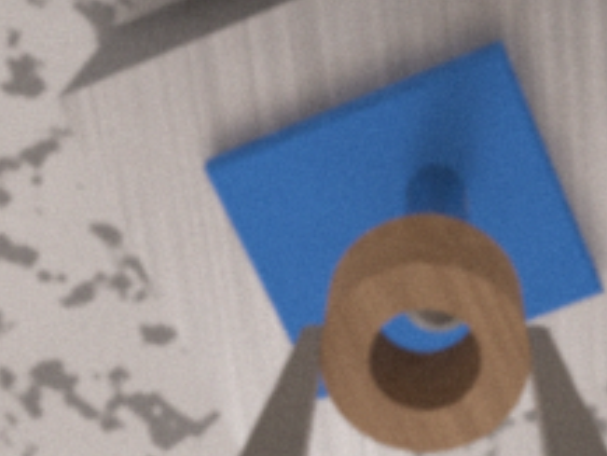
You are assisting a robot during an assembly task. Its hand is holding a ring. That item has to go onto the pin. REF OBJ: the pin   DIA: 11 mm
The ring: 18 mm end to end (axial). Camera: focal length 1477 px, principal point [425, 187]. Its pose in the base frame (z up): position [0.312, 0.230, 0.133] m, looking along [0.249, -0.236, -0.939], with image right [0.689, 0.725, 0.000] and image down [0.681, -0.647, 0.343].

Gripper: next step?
Move the ring 2 mm right. Then guide it straight on.
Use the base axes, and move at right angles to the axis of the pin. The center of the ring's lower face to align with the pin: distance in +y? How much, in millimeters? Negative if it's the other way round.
+1
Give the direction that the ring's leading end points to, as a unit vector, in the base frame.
[0.00, 0.00, -1.00]
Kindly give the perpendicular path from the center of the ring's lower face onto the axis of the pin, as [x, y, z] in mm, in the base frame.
[1.4, 1.4, 0.0]
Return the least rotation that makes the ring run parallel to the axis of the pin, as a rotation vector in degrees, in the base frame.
[0, 0, 0]
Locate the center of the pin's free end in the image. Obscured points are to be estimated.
[438, 304]
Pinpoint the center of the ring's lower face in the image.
[425, 304]
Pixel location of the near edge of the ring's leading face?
[424, 213]
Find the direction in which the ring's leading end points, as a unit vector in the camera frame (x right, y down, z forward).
[0.00, -0.34, 0.94]
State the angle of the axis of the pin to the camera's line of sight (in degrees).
25 deg
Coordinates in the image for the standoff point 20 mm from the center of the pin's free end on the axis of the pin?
[439, 366]
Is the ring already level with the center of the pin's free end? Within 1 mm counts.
yes
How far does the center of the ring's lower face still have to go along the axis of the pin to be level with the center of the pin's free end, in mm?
0 mm
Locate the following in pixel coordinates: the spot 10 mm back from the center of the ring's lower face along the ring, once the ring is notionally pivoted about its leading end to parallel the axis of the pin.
[425, 333]
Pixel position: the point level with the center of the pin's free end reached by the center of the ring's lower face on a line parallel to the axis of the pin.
[425, 303]
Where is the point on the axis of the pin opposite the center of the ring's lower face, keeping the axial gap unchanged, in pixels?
[438, 304]
